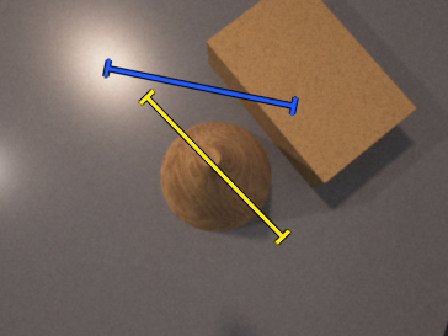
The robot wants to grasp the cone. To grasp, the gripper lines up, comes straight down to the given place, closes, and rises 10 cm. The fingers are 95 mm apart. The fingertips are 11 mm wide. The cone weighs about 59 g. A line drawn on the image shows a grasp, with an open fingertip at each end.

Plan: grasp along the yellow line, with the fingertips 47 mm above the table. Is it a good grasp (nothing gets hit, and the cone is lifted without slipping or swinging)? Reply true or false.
true
